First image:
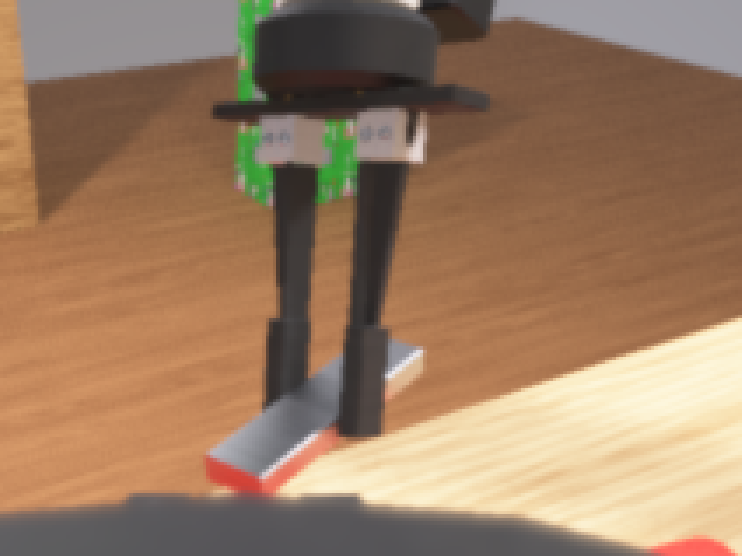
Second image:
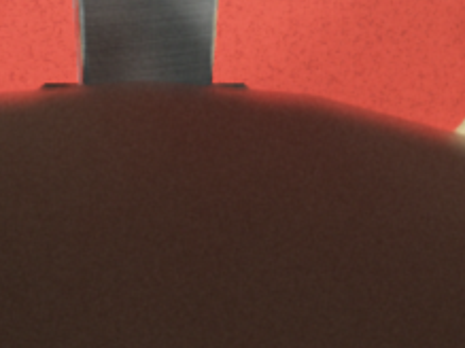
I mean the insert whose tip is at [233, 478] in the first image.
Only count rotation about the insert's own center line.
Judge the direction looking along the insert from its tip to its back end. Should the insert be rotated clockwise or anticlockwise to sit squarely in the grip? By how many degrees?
13° anticlockwise

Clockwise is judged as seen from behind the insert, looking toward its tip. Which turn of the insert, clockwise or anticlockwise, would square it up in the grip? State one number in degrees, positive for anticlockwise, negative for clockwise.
-13

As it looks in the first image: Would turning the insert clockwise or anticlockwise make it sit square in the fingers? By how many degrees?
13° anticlockwise
